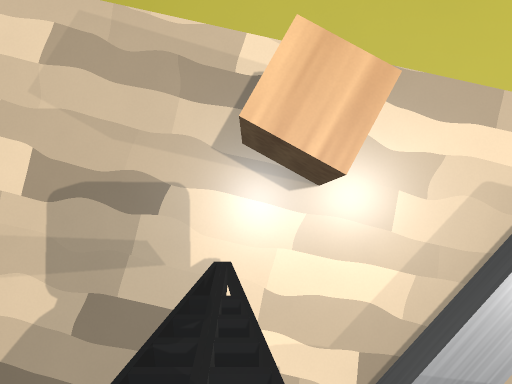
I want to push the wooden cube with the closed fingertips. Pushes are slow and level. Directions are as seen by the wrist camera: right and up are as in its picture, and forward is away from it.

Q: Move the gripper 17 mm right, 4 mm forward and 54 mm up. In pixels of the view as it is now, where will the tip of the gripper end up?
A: (269, 125)

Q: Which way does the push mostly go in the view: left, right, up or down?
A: up

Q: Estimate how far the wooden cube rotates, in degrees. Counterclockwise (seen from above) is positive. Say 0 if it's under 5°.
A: -20
